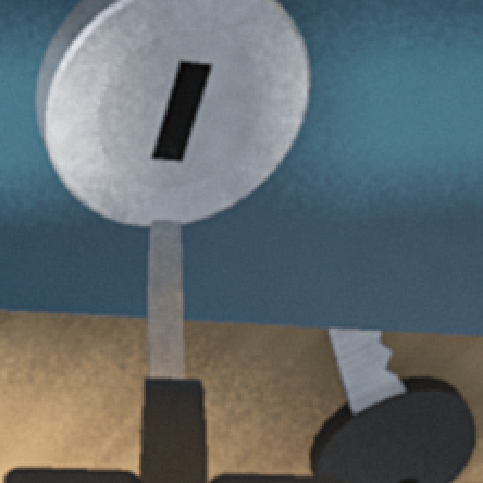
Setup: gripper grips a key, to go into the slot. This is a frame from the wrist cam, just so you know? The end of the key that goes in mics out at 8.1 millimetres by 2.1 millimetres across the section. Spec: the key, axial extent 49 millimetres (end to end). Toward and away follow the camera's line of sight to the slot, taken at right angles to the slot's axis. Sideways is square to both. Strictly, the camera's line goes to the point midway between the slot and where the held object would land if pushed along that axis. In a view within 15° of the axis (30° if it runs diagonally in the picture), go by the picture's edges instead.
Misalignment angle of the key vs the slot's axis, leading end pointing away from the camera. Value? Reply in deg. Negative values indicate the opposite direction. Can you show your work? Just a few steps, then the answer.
Leading end at (163, 246)
20 mm back along its center line: (164, 408)
If it were straight, that would be at (246, 418)
The difference has a component of 38.1 px towards the camera
At about 10.79 px/mm, that's 38.1 / 10.79 = 3.5 mm
Its rear end leans asin(3.5 / 20) = 10° that way, so its leading end points away from the camera
=> 10
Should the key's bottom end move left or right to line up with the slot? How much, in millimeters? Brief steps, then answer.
Leading end at (163, 246), slot at (181, 112)
Gap along the axis ≈ 12.8 mm
Pushed straight in, it lands at (121, 159)
Its miss has a component of 74.6 px left
Scale that way ≈ 12.37 px/mm
Offset = 74.6 / 12.37 = 6.0 mm
=> 6.0 mm right
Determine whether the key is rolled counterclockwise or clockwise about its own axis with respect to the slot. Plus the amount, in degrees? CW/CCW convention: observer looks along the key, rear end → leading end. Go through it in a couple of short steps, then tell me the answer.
Across its leading end, its midline runs from (149, 246) to (177, 247)
Matched to the slot, that would run from (150, 243) to (176, 249)
So it's rolled about 13° counterclockwise
=> 13 degrees counterclockwise
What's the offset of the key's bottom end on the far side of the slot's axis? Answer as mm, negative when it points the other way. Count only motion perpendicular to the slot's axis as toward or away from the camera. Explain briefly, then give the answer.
Leading end at (163, 246), slot at (181, 112)
Gap along the axis ≈ 12.8 mm
Pushed straight in, it lands at (121, 159)
Its miss has a component of 11.5 px away from the camera
Scale that way ≈ 10.33 px/mm
Offset = 11.5 / 10.33 = 1.1 mm
=> 1.1
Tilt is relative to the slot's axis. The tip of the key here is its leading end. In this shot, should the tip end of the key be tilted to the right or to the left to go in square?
It should be tilted to the left.
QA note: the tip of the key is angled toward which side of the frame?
Right
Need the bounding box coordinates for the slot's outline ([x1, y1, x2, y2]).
[150, 59, 213, 161]
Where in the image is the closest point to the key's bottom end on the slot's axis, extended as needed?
(229, 197)
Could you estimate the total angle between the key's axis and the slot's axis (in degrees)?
16
